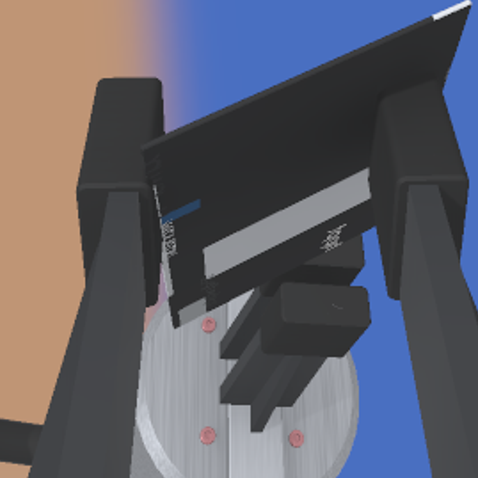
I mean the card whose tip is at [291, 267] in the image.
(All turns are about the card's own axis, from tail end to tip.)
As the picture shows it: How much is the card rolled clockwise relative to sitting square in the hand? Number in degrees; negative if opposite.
-25

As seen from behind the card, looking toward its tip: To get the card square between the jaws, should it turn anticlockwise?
No

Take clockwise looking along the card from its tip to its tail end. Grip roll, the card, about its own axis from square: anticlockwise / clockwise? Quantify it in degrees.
25° clockwise

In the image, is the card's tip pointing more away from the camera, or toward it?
Away

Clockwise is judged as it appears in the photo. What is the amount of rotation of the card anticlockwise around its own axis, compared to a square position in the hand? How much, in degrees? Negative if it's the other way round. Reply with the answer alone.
25
